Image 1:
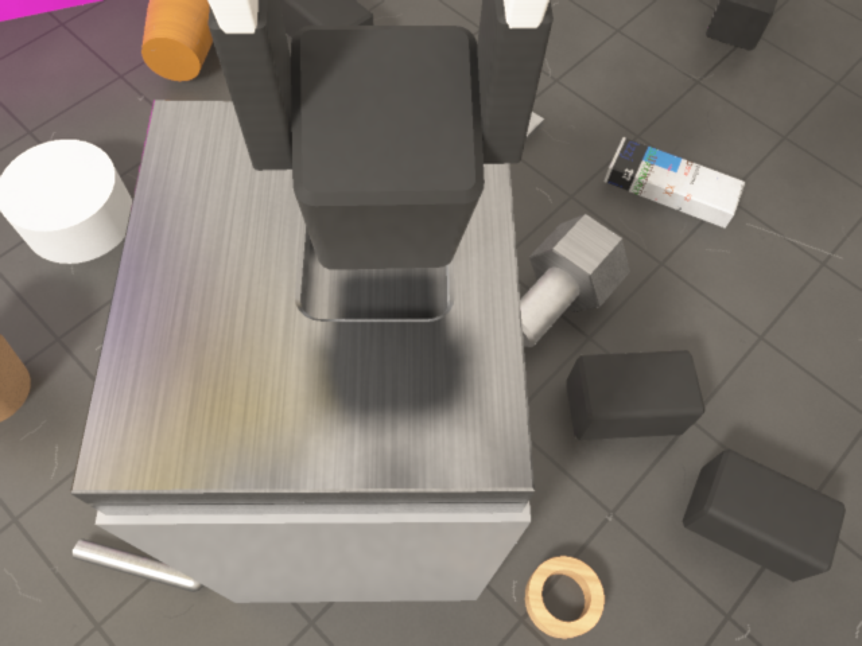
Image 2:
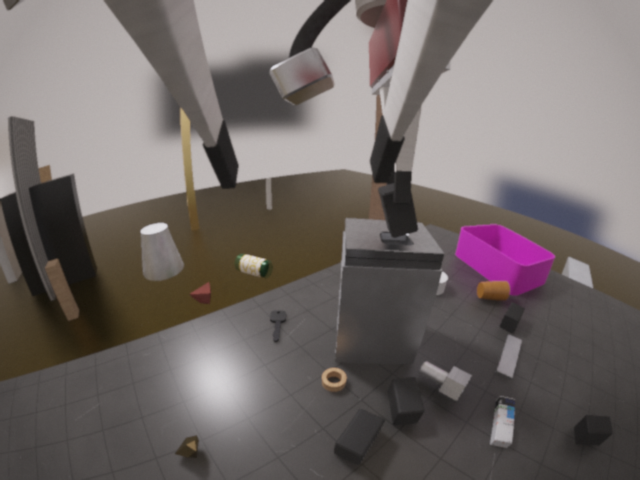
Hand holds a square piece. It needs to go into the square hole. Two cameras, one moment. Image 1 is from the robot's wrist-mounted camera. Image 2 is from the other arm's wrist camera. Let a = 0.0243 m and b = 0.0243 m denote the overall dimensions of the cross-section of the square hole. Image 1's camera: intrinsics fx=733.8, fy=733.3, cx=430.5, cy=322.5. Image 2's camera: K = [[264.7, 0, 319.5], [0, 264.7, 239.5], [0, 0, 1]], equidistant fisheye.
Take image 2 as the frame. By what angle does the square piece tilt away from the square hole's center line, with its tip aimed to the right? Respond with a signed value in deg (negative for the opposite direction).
18
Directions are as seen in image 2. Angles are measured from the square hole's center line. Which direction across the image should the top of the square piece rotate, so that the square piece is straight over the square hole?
Right
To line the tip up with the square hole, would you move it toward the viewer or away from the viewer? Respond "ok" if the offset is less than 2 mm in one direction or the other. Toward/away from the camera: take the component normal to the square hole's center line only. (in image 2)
ok
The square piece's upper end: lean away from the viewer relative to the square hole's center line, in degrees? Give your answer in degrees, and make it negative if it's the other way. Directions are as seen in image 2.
-7
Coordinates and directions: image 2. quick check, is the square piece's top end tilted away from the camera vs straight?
no
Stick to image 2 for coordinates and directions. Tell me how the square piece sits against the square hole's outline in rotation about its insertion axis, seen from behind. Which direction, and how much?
Counterclockwise, 3 degrees
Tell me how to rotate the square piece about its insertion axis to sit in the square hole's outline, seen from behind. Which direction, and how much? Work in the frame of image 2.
Clockwise, 3 degrees
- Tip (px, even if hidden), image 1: (384, 204)
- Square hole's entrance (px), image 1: (376, 252)
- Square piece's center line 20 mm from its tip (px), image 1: (385, 159)
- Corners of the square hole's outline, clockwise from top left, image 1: (307, 193), (447, 194), (450, 317), (298, 316)
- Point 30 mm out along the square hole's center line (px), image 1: (367, 128)
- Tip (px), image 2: (402, 229)
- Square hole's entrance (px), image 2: (395, 238)
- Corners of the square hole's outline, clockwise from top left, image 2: (379, 231), (407, 233), (413, 245), (382, 243)
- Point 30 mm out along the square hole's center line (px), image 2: (400, 201)
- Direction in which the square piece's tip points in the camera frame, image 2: [0.31, 0.87, 0.39]
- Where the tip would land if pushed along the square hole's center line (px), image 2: (401, 239)
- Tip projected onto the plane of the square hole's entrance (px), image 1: (385, 232)
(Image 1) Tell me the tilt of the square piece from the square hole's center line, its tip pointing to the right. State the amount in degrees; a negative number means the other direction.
-1
